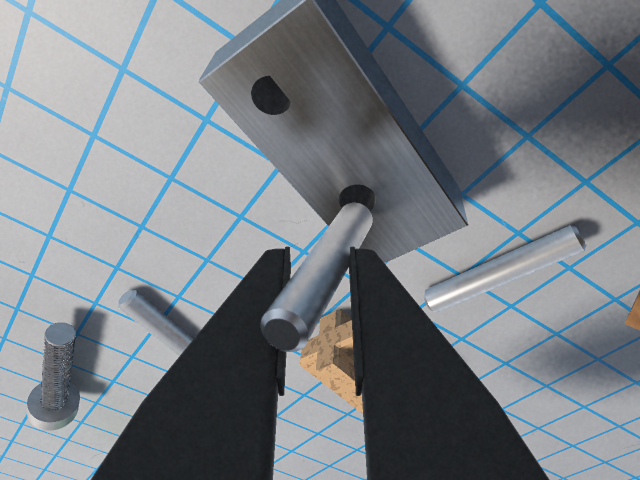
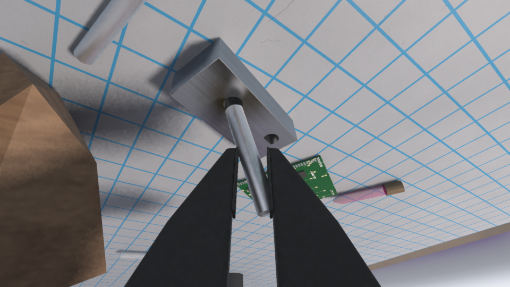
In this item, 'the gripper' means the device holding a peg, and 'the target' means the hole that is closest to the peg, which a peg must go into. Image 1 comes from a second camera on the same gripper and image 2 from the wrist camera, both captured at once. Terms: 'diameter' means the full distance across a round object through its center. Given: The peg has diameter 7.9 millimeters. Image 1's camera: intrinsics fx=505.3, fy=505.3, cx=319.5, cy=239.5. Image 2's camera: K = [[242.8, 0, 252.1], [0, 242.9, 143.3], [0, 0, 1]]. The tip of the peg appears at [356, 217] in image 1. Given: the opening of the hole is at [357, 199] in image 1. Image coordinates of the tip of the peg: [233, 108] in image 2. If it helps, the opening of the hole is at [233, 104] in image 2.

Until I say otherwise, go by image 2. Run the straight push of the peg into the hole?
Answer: No. Swing the peg's back end 14° left and 15° closer to the camera, pivoting on its tip. Move the peg 2 mm farther from the camera. Then slide it straight in.
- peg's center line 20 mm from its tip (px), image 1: [332, 254]
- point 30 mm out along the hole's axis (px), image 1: [355, 292]
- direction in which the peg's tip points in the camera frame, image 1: [0.30, -0.41, 0.86]
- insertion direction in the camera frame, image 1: [0.07, -0.66, 0.75]
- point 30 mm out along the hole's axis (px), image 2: [234, 156]
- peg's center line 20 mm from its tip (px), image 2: [246, 147]
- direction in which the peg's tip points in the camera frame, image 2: [-0.30, -0.87, 0.40]
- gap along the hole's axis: 5 mm
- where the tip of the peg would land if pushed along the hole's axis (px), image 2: [233, 101]
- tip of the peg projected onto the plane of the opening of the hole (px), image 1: [357, 205]
